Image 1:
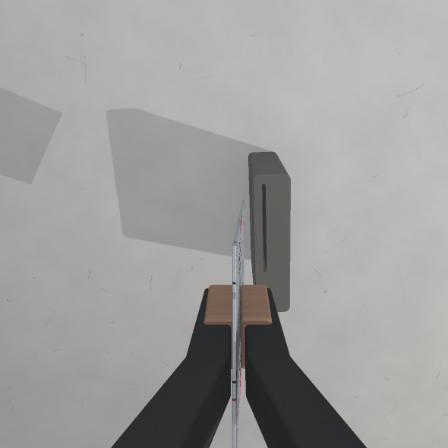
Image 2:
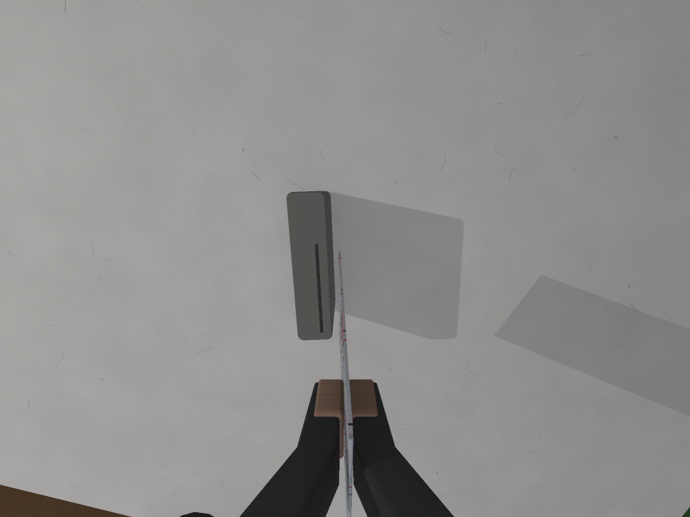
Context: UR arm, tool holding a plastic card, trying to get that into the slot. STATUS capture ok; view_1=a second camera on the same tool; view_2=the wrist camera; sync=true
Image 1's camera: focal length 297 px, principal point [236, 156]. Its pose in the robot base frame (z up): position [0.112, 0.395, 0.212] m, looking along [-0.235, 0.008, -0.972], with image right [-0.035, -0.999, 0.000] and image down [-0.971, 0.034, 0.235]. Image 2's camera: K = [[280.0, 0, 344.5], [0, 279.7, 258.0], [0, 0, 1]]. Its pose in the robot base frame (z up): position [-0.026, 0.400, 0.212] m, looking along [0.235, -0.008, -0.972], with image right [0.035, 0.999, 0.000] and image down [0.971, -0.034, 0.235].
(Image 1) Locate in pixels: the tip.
[243, 252]

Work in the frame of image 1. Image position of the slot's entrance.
[264, 229]

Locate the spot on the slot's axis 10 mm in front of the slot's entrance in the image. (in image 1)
[266, 238]

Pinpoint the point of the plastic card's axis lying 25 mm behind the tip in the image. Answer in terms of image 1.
[241, 269]

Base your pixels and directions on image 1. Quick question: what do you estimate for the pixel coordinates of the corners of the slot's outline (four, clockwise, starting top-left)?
[262, 184], [265, 184], [266, 271], [263, 271]

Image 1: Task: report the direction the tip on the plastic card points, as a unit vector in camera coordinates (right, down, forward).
[0.05, 0.02, 1.00]

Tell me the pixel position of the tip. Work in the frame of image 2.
[339, 297]

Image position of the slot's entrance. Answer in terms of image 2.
[319, 290]

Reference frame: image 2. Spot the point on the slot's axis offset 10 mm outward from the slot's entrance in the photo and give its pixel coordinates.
[317, 296]

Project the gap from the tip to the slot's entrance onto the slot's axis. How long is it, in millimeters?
19 mm

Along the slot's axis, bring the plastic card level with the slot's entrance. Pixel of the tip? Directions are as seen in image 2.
[340, 285]

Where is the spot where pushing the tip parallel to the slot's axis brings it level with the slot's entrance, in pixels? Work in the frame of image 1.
[242, 234]

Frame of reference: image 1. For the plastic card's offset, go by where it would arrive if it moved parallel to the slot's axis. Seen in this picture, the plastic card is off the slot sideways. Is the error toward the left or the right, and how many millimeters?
Toward the left, 13 mm

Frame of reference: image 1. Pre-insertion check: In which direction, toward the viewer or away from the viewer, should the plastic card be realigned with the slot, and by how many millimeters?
Toward the viewer, 2 mm

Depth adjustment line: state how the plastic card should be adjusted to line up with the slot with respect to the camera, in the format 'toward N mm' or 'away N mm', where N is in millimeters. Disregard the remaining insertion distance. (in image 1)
toward 2 mm

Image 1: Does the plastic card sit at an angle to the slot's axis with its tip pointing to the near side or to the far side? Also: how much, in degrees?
15 degrees to the far side

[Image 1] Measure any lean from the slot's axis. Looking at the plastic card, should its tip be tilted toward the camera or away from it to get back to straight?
toward

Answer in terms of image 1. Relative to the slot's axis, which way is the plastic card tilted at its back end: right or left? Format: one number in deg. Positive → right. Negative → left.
-1

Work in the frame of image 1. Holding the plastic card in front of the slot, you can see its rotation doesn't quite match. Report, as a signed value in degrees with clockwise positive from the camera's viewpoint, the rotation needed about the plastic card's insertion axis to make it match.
-2 degrees
